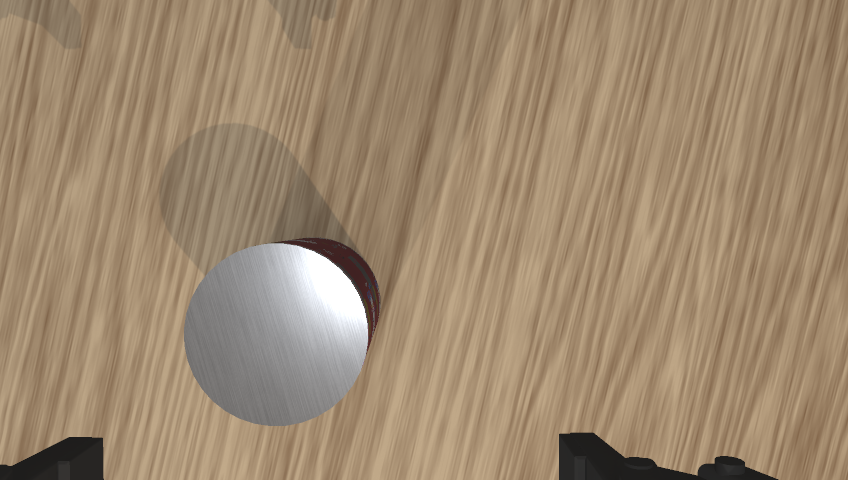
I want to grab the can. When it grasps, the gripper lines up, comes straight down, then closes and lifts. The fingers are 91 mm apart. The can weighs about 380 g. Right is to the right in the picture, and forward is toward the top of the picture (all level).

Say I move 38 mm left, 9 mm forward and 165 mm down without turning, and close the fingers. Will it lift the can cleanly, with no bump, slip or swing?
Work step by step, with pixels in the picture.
Open fingertips: [186, 314] and [393, 313]
Their height above the table: 83 mm
Way in: clear.
The fingers overlap it by 27 mm from their tips.
Width at the pads: 73 mm
Once gripped, the pads press on it head-on.
Weight: about 380 g
Center of mass: [298, 316], 5 mm horizontally from the middle of where it's gripped
The pads can hold that.
Answer: Yes.
